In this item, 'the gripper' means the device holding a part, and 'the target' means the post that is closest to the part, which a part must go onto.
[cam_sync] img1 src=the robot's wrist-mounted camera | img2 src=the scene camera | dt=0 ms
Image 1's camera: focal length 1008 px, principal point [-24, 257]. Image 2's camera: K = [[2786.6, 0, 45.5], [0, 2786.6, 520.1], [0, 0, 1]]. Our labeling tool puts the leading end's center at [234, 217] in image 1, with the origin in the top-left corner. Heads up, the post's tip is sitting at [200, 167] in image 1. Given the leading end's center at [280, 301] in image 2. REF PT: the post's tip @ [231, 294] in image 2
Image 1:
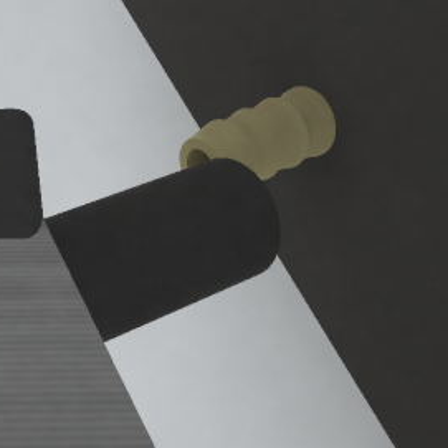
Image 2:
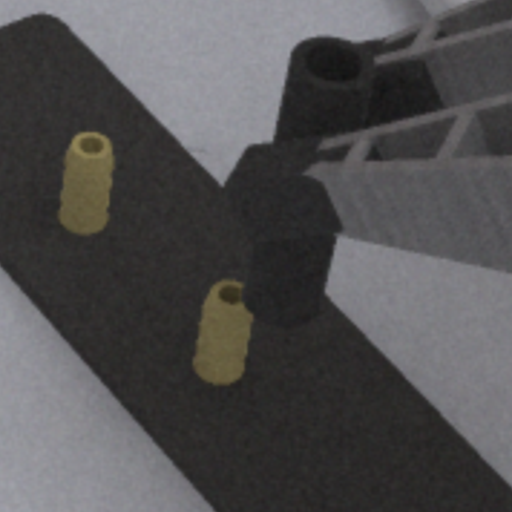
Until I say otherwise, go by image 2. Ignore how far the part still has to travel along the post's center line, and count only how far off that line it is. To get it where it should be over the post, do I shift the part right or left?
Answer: left
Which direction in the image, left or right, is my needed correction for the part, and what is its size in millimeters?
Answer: Left, 7.4 mm
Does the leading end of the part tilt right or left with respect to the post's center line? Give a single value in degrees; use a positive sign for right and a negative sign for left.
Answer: -1
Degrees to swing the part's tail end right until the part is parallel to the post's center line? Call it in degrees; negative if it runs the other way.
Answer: -1
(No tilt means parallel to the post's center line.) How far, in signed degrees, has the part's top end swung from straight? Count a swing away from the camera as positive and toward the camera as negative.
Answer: +4°
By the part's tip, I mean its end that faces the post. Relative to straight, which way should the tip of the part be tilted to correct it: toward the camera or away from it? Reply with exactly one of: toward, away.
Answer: away
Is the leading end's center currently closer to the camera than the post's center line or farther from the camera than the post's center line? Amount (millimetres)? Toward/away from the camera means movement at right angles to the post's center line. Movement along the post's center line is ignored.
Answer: Closer, 2.2 mm
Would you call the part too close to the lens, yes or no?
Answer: Yes
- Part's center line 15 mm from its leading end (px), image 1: [113, 264]
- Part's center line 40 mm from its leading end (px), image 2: [328, 85]
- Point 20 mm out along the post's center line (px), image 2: [248, 197]
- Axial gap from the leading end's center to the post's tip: 2.7 mm
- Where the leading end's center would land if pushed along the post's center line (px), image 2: [278, 313]
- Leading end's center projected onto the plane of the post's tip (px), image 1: [254, 207]
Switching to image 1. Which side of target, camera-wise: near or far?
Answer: Near.
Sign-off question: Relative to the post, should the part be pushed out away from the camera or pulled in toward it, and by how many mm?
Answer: Out away from the camera, 5.0 mm
